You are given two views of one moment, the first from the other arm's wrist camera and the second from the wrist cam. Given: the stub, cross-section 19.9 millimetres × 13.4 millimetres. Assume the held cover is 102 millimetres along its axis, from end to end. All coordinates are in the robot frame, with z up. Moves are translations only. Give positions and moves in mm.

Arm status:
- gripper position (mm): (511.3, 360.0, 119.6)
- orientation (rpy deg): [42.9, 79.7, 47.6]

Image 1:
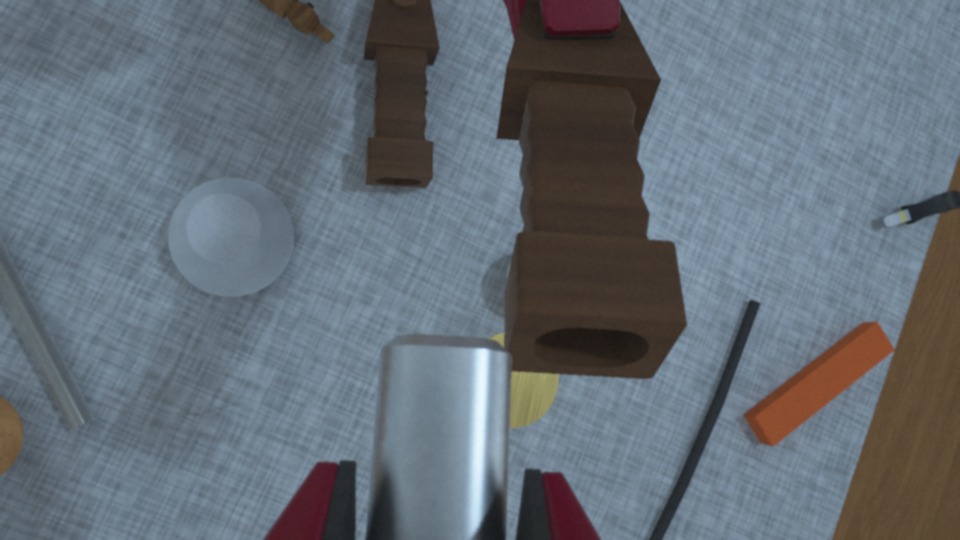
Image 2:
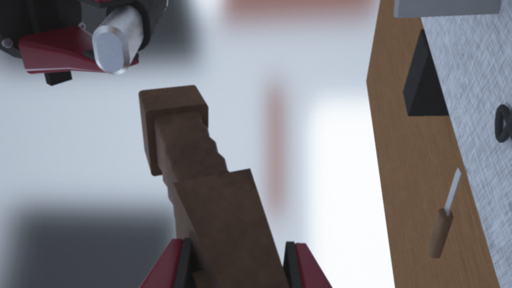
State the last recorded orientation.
[42.9, 79.7, 47.6]

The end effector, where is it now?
(511.3, 360.0, 119.6)
